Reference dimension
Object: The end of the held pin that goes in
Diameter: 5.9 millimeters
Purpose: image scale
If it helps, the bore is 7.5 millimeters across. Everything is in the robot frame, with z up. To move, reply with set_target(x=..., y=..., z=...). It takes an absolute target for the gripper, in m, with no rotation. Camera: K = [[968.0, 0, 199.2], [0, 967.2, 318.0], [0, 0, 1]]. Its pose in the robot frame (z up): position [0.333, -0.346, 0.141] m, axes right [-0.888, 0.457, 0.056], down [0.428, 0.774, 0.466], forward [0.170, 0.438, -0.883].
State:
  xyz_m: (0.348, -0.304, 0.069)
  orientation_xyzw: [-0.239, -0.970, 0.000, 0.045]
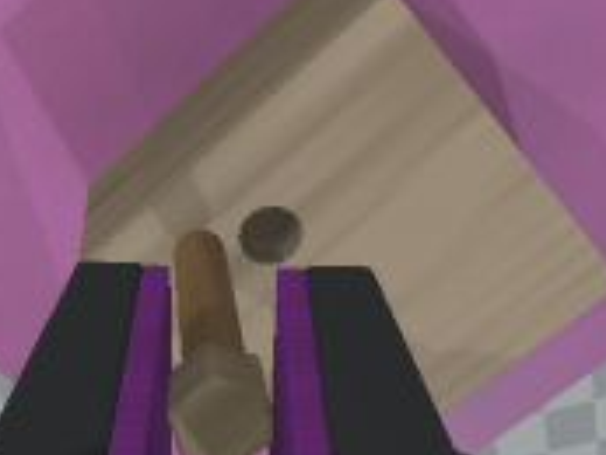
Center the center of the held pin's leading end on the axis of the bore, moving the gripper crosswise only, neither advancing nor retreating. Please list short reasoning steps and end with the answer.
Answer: Now at (0.348, -0.304, 0.069)
Move by (-0.008, 0.004, 0.000)
x: 0.348 - 0.008 = 0.340
y: -0.304 + 0.004 = -0.300
z: 0.069 + 0.000 = 0.069
So: set_target(x=0.340, y=-0.300, z=0.069)
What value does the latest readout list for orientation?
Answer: [-0.239, -0.970, 0.000, 0.045]
